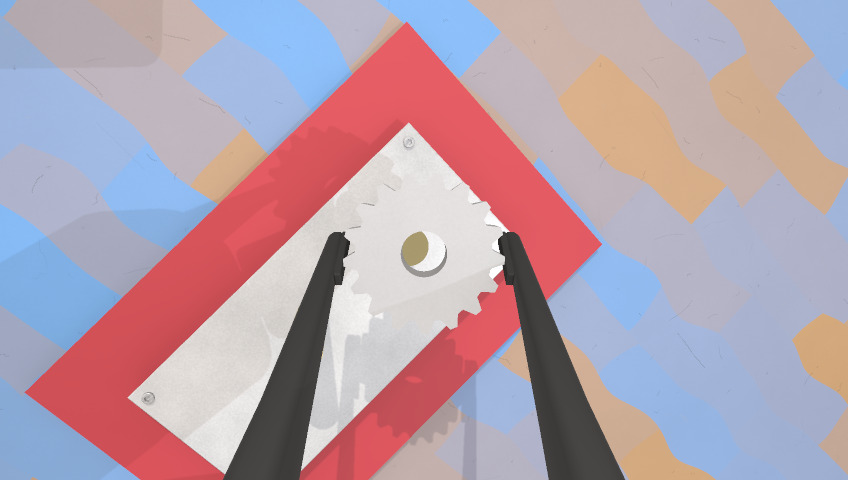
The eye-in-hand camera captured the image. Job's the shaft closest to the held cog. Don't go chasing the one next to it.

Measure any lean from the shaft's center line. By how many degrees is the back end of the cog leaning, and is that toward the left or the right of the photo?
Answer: 9°, toward the left.

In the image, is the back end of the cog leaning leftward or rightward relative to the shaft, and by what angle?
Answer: Leftward, 9°

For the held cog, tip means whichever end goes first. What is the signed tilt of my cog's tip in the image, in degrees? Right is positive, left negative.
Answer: 9°

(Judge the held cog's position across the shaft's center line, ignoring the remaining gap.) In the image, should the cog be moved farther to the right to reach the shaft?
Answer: No

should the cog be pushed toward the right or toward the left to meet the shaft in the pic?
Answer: toward the left
